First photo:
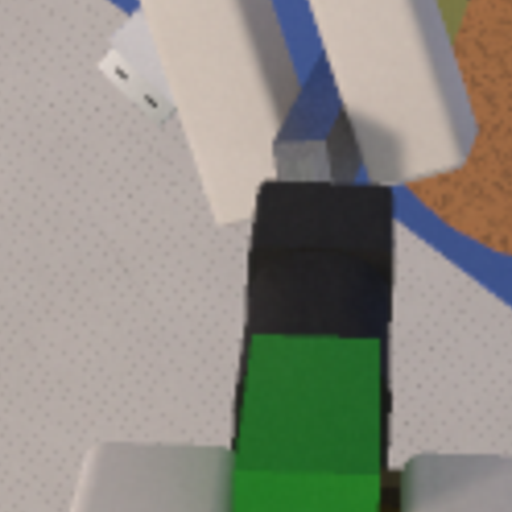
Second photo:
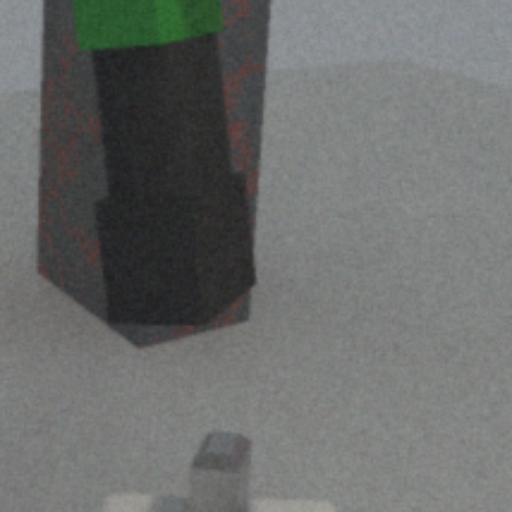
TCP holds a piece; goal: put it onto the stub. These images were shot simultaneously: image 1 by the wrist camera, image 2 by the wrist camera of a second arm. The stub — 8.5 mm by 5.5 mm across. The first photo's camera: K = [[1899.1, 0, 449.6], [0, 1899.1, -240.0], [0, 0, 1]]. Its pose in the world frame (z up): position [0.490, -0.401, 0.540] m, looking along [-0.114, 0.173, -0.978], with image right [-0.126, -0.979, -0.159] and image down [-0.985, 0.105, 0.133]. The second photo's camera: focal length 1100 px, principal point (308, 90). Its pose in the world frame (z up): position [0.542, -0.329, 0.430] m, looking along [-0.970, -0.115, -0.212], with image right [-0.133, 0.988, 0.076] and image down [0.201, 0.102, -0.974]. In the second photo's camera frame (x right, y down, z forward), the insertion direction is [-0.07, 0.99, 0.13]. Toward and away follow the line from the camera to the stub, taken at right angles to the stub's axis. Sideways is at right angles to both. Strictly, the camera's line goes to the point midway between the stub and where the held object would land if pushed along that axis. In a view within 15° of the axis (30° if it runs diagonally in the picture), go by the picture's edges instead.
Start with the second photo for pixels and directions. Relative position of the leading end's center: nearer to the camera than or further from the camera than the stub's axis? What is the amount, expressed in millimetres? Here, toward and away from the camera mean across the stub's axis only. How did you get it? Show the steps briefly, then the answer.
The second photo: leading end at (185, 303), stub at (222, 442)
The first photo: leading end at (322, 259), stub at (302, 187)
Let g be the gap along the axis, d the offset away from the second photo's camera, and s the offset to the right in the second photo
s ≈ -5.2 mm
In the second photo it looks 14.8 mm out along the axis: 0.9 g + 0.43 d + 0.01 s = 14.8
In the first photo it looks 4.5 mm across the axis (right is positive): 0.7 d - 0.72 s = 4.5
Solving: g = 16.0 mm, d = 1.1 mm
=> Further, 1.1 mm

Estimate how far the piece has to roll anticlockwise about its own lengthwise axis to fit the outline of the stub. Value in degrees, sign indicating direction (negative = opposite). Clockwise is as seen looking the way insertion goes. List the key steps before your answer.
Across its leading end, its midline runs from (137, 303) to (235, 303)
Matched to the stub, that would run from (134, 306) to (238, 300)
So it's rolled about 11° clockwise
=> 11
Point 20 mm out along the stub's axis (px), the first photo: (254, 284)
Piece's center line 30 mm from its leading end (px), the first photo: (311, 438)
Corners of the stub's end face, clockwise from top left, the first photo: (283, 161), (311, 159), (320, 213), (292, 215)
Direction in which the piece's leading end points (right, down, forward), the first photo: [-0.04, -0.19, 0.98]
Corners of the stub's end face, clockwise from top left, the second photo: (216, 430), (239, 433), (229, 455), (205, 451)
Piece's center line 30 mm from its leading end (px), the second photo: (155, 41)
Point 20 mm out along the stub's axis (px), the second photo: (234, 273)
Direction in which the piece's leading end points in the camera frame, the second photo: [0.10, 0.99, 0.11]
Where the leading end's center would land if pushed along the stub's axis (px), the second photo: (177, 436)
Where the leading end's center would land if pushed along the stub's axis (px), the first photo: (354, 183)

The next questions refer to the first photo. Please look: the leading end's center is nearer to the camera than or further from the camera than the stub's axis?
Nearer

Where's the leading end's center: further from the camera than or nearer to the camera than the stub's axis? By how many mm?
Nearer, 2.8 mm
